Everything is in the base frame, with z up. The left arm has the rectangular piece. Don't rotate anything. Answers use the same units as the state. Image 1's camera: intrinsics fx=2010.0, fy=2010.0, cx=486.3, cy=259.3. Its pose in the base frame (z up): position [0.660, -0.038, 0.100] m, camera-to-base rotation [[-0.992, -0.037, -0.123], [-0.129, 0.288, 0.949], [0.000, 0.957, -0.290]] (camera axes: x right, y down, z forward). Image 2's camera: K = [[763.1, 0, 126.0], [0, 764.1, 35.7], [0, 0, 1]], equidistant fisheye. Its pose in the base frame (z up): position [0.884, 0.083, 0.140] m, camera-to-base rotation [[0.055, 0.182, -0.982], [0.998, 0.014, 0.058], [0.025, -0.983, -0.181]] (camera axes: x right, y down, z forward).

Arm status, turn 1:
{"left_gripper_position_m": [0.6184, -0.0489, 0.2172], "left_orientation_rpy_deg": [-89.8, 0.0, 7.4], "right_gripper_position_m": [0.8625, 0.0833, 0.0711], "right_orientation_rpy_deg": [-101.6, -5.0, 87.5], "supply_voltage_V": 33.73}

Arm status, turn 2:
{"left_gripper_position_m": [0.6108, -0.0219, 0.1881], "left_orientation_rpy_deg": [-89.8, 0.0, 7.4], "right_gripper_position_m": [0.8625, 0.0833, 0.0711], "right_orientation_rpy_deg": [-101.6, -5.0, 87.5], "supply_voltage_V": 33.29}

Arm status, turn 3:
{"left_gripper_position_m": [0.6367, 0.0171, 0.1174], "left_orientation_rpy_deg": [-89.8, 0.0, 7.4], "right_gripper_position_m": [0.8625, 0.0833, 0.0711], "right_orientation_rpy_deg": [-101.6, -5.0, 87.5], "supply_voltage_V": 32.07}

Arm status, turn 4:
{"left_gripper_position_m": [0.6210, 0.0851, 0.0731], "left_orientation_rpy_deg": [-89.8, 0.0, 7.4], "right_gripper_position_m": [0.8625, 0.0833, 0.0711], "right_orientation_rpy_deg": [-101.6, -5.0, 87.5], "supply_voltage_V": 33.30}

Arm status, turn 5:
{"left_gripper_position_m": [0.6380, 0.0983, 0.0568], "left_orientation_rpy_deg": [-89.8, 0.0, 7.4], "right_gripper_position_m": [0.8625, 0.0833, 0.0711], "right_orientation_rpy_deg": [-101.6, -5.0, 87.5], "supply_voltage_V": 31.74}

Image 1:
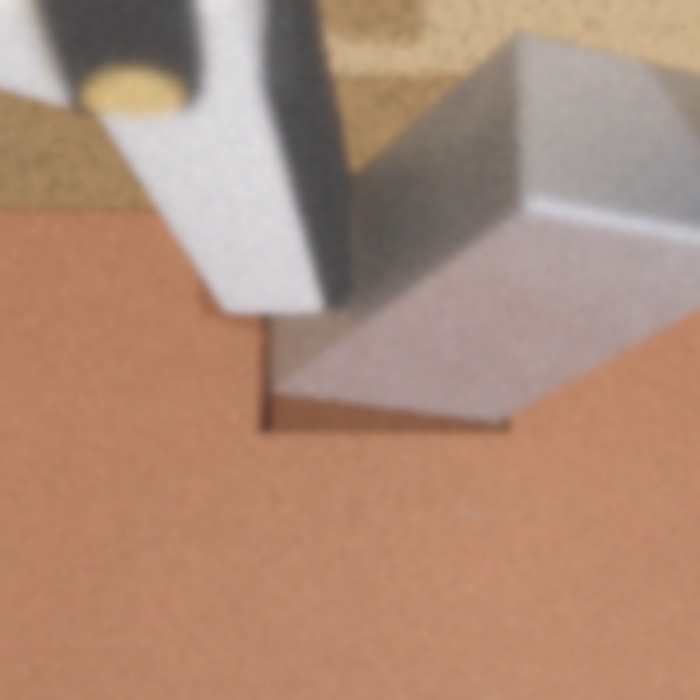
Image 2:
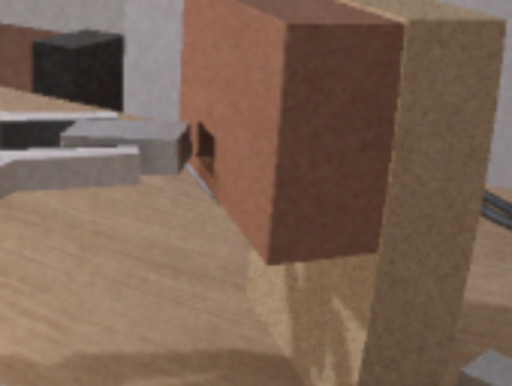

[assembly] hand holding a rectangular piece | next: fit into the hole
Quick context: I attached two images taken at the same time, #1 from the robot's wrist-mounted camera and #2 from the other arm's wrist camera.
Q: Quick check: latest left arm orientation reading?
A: [-89.8, 0.0, 7.4]
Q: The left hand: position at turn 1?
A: [0.6184, -0.0489, 0.2172]
